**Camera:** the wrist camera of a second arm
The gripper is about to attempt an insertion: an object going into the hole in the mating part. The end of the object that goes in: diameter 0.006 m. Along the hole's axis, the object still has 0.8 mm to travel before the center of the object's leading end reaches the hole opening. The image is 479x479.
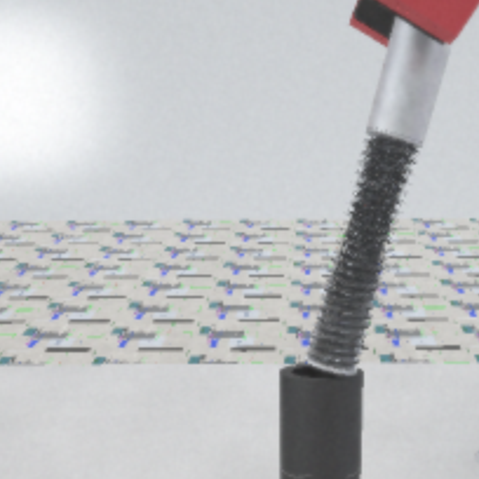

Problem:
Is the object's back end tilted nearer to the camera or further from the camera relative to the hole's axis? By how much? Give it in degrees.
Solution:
further, 1°
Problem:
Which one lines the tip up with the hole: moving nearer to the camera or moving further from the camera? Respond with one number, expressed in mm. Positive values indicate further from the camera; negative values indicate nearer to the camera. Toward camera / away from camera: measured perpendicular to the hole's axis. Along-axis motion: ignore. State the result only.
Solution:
1.7
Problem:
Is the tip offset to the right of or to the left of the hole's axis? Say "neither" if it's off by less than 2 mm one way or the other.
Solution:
neither
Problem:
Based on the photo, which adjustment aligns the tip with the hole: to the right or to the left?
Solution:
left
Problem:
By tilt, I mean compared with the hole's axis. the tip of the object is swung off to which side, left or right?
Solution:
left
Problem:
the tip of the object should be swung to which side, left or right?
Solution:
right
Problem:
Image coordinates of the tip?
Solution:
(329, 367)
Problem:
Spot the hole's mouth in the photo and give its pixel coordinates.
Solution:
(321, 371)
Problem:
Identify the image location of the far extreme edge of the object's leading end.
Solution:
(329, 362)
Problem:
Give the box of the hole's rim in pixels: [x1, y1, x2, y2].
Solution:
[291, 365, 351, 378]
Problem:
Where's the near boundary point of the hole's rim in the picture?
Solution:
(321, 378)
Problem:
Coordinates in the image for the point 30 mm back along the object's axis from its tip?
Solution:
(415, 63)
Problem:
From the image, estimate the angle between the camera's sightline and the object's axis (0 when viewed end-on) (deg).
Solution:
80°
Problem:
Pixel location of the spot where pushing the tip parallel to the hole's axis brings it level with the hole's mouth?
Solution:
(329, 374)
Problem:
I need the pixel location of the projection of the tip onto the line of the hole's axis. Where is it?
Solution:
(321, 363)
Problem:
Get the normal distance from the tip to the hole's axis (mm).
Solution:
1.9 mm
